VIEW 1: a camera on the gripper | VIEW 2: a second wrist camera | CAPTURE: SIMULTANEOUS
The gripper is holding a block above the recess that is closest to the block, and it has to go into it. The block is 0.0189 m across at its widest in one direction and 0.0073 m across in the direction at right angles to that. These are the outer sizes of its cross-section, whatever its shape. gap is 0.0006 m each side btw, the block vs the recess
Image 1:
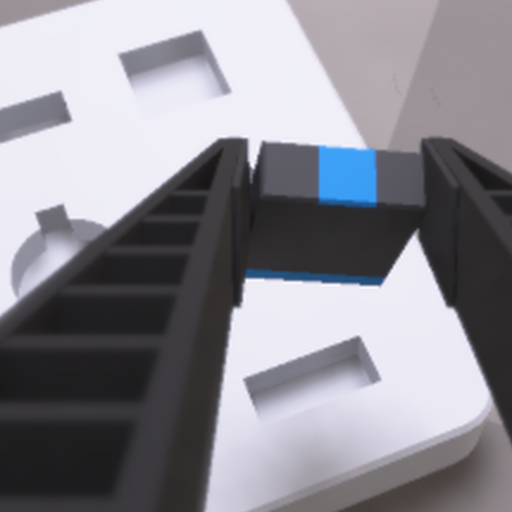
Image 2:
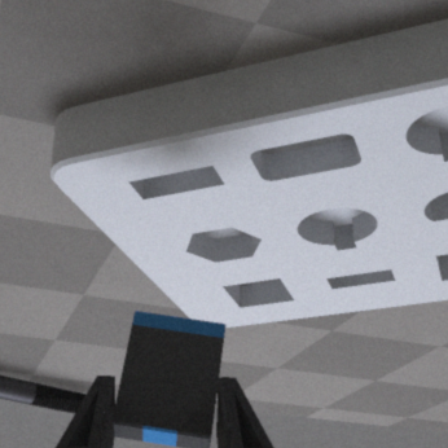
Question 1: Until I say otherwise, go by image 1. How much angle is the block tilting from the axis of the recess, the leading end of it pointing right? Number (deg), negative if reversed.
-8.4

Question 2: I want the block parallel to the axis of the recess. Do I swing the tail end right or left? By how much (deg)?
8.4° left

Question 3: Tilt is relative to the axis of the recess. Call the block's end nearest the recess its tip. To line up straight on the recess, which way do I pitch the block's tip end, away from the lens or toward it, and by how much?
Toward the lens, 7.3°

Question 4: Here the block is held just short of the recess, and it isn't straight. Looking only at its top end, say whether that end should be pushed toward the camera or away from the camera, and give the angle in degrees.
Away from the camera, 7.3°

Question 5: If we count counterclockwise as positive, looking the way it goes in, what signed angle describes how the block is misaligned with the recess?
-22.1°

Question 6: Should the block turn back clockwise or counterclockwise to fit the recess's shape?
counterclockwise

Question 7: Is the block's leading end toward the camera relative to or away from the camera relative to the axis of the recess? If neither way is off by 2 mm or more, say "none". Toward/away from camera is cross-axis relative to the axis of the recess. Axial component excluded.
away

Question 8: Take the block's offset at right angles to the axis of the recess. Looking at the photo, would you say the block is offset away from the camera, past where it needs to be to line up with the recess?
Yes

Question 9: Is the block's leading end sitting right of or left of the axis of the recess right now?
left

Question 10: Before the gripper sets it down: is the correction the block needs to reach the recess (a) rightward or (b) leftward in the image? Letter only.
a
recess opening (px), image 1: (312, 379)
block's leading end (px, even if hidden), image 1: (309, 257)
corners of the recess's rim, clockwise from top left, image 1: (242, 378), (359, 334), (382, 380), (262, 426)
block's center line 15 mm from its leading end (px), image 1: (329, 210)
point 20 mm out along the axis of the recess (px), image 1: (315, 321)
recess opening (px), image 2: (176, 183)
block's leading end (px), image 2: (179, 324)
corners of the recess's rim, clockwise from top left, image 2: (128, 182), (212, 165), (225, 184), (143, 199)
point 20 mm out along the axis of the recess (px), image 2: (175, 263)
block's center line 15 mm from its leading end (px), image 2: (168, 391)
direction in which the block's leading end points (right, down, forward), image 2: [0.15, -0.78, 0.60]
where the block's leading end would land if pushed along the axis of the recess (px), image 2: (181, 190)
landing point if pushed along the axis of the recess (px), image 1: (305, 361)
